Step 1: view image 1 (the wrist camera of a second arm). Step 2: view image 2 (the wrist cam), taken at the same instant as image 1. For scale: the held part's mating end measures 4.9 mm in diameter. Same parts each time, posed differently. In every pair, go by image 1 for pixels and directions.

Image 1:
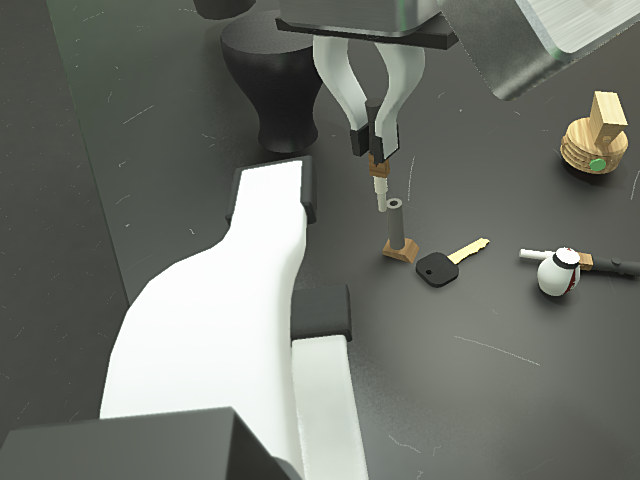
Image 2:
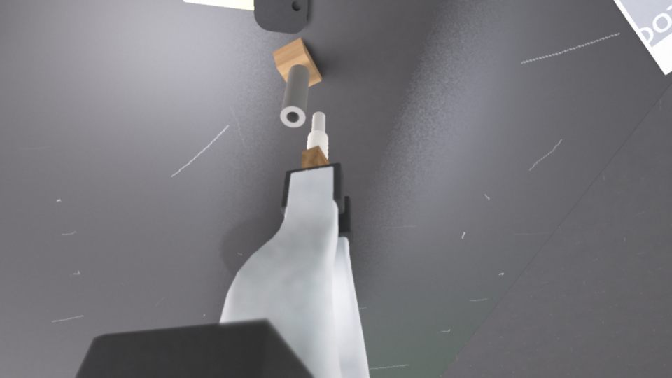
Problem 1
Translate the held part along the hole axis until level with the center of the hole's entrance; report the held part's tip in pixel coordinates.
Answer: (383, 213)

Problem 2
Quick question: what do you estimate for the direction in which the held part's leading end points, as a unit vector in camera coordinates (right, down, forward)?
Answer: [0.16, 0.71, 0.69]

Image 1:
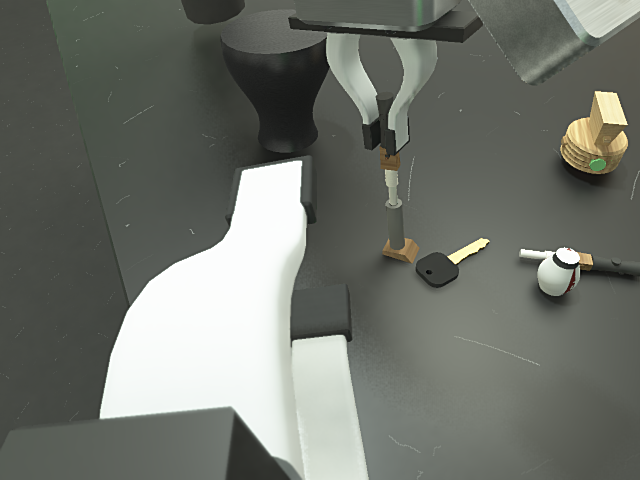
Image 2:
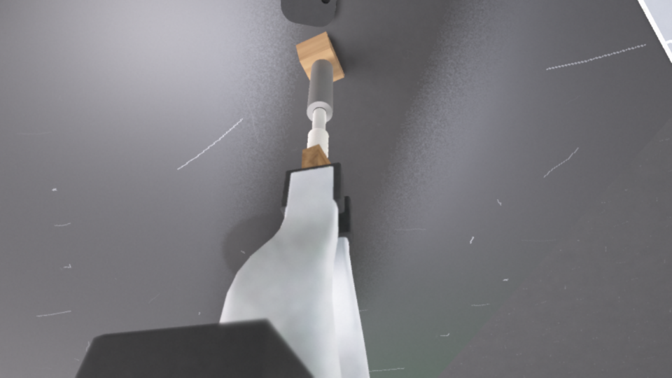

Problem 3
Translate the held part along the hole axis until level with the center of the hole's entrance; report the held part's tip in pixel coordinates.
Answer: (393, 203)

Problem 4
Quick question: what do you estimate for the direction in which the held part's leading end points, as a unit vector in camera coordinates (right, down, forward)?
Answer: [0.18, 0.73, 0.66]

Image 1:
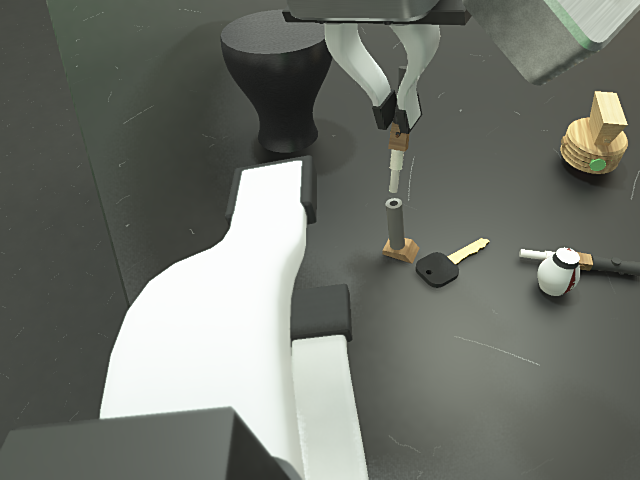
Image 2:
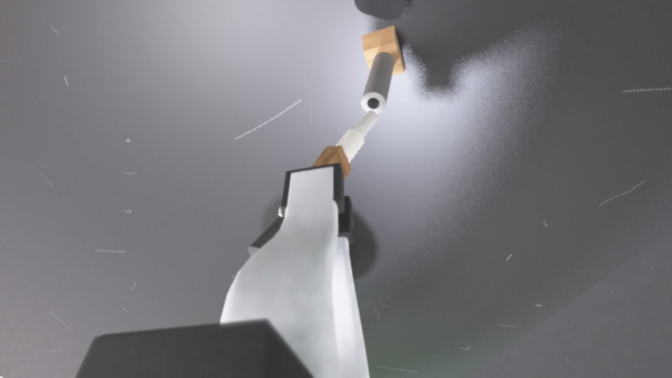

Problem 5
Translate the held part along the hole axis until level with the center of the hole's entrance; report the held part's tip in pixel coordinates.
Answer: (394, 204)

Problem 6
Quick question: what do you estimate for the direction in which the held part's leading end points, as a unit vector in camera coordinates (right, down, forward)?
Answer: [-0.02, 0.86, 0.51]
